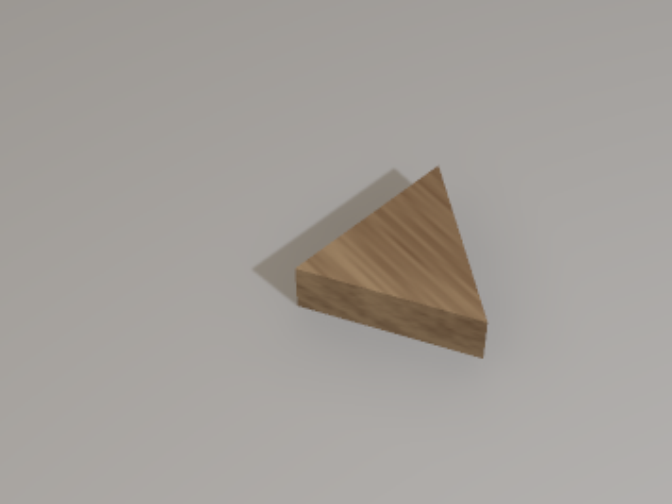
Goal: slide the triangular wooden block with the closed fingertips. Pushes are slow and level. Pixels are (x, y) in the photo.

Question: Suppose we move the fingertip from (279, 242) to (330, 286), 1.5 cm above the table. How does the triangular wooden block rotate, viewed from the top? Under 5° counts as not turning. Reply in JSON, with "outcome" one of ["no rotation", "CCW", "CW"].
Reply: {"outcome": "CCW"}
